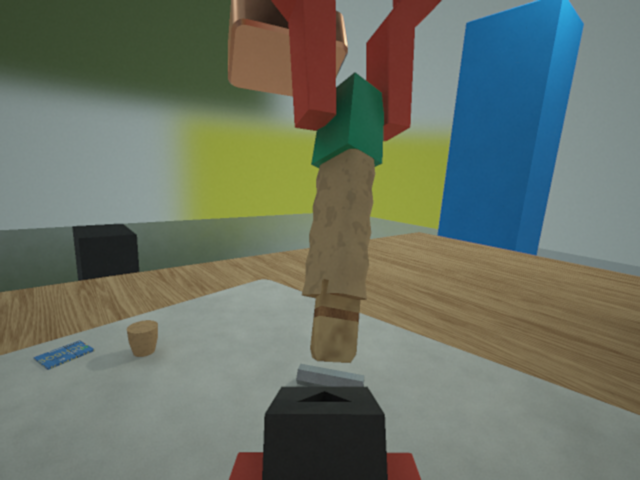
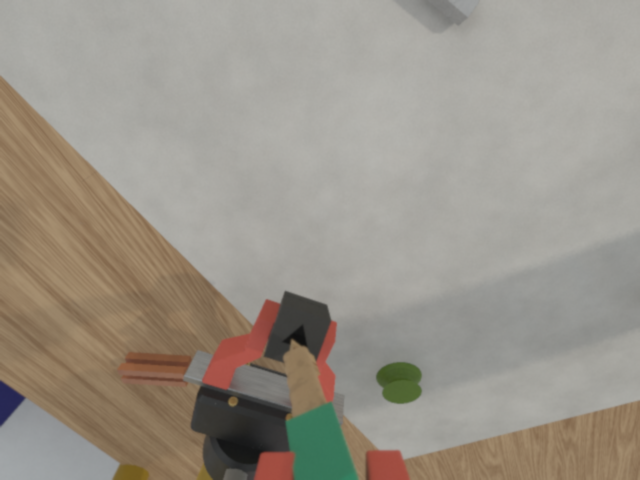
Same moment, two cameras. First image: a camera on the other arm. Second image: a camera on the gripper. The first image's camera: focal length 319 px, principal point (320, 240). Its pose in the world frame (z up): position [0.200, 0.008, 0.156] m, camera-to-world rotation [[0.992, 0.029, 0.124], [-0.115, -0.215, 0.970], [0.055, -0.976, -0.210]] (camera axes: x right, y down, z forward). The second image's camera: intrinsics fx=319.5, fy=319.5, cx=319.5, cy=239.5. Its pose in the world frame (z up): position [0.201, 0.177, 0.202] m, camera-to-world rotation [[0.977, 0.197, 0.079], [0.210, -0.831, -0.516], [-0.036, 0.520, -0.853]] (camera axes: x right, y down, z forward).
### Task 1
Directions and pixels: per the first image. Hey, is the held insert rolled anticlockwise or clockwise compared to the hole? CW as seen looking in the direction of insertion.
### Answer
Anticlockwise
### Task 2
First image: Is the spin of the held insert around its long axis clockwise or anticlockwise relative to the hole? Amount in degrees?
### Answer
Anticlockwise, 38.8°
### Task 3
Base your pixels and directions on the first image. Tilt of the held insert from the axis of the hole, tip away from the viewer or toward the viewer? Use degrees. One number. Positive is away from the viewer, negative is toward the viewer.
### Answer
-3.3
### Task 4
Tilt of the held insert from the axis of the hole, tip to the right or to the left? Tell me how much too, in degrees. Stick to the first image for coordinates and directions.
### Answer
Left, 6.3°
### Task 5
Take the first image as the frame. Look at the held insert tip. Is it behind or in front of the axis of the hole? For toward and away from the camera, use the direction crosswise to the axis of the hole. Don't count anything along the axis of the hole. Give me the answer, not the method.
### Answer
In front
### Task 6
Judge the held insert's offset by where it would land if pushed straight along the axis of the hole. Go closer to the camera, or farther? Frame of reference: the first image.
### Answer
Farther.
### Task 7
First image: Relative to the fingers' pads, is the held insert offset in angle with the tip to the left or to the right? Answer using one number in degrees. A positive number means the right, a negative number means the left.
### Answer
-11.0
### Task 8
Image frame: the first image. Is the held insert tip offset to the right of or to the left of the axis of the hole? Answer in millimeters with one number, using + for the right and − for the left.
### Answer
0.5
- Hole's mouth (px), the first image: (324, 398)
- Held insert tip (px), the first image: (326, 360)
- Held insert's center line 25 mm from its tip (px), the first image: (337, 252)
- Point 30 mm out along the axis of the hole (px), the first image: (324, 264)
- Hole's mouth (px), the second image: (297, 338)
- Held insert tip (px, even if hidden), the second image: (296, 352)
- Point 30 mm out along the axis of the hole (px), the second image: (296, 375)
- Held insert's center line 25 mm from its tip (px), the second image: (305, 384)
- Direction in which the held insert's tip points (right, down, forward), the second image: [-0.18, -0.09, 0.98]
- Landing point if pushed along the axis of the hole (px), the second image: (297, 343)
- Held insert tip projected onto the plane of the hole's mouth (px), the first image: (326, 400)
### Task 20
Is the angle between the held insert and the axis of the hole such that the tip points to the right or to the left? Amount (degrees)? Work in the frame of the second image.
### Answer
Left, 7.0°
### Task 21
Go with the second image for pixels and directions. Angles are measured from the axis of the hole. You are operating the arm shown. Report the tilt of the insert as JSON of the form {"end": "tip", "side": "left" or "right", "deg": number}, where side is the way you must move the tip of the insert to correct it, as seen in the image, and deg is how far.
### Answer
{"end": "tip", "side": "right", "deg": 7.0}
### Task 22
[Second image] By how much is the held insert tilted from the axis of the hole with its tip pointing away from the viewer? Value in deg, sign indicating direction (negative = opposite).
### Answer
1.2
